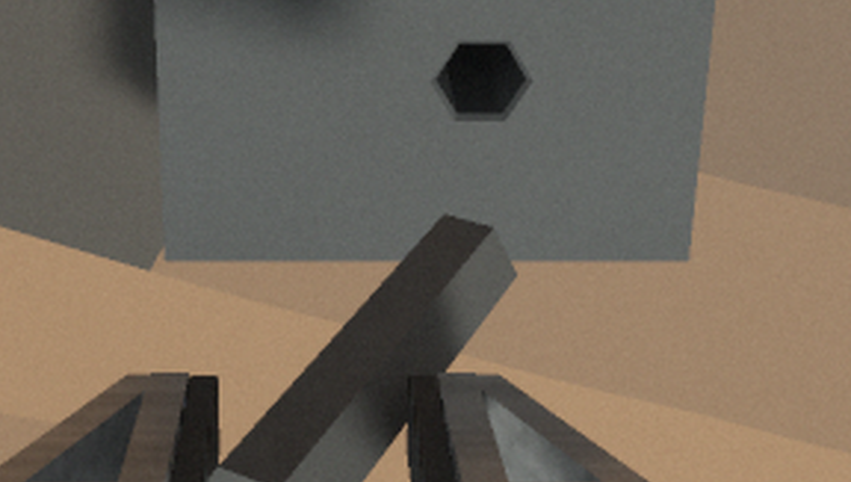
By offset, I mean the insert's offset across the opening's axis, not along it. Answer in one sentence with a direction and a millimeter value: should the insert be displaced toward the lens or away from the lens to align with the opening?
It should be displaced 1.2 mm toward the lens.

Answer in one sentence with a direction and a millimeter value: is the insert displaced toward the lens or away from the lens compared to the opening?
It is displaced 1.2 mm away from the lens.

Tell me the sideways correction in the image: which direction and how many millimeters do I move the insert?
Right, 4.5 mm

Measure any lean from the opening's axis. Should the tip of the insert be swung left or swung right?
It should be swung left.
